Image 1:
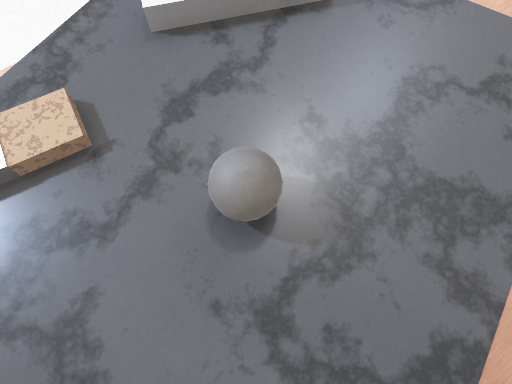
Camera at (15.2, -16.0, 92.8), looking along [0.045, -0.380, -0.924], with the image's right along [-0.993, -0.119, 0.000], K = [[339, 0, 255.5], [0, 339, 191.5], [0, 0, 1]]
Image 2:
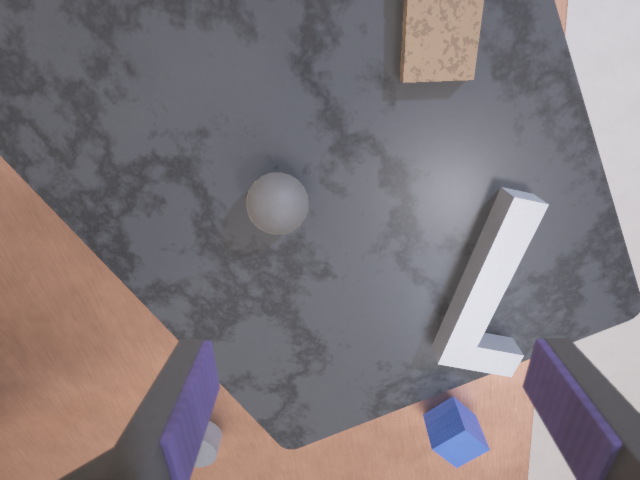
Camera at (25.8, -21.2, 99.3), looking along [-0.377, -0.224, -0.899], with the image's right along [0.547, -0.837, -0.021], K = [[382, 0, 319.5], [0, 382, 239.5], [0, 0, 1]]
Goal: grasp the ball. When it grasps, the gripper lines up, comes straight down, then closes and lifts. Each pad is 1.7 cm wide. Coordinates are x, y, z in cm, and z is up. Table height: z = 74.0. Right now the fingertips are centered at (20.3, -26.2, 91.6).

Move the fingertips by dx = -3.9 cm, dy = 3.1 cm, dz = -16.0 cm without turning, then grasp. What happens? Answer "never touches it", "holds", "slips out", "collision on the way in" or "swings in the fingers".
holds

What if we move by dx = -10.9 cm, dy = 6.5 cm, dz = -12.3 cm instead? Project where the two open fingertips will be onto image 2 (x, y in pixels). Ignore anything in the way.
(97, 283) and (227, 282)
